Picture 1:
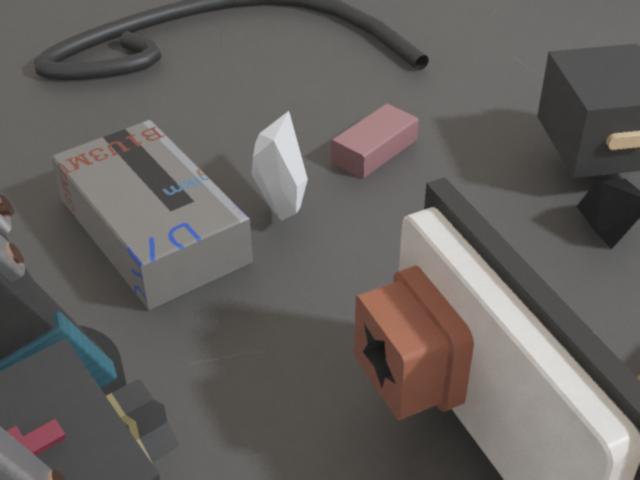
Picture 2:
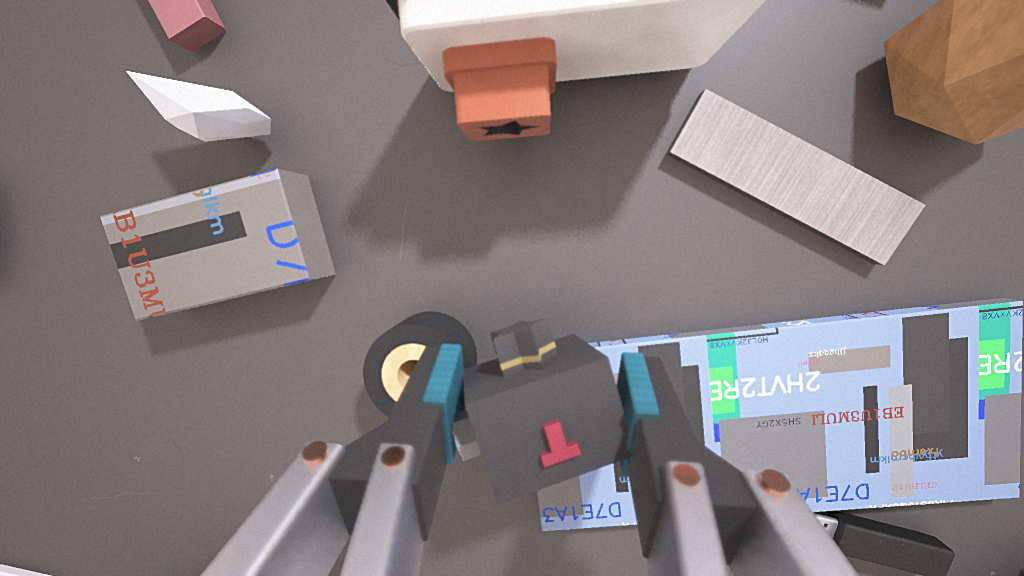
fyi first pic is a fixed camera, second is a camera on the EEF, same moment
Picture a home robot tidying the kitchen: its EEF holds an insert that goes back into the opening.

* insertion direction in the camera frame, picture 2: [-0.07, -0.99, -0.13]
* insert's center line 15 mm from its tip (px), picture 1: (89, 454)
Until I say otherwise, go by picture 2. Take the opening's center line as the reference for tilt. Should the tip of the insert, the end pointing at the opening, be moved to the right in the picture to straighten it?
Yes
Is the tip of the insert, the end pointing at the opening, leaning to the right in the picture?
No
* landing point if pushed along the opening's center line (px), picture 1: (377, 333)
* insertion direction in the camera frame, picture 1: [0.90, -0.29, 0.32]
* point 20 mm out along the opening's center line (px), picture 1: (293, 389)
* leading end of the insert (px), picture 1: (158, 414)
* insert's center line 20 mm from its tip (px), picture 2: (538, 402)
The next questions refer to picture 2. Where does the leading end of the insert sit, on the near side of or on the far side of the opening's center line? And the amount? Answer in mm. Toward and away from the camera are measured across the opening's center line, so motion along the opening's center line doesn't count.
7 mm to the near side
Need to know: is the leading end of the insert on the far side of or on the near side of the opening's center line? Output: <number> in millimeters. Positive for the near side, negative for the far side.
7
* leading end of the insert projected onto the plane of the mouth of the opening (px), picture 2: (502, 122)
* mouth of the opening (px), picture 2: (506, 129)
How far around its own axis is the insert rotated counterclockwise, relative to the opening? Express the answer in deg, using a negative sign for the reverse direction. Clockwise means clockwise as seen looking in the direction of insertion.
-12.2
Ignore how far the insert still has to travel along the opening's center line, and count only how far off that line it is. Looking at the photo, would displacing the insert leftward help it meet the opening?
No
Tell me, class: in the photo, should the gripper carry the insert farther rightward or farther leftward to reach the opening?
It should carry it farther rightward.
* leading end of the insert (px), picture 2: (516, 327)
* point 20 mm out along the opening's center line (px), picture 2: (512, 211)
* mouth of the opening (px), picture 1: (377, 357)
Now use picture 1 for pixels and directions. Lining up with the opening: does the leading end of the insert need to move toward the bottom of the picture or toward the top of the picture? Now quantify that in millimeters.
5 mm down
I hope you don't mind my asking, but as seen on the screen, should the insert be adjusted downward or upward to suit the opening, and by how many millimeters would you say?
Downward, 5 mm
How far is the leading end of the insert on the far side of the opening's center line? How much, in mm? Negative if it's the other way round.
-5
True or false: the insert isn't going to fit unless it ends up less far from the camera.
False
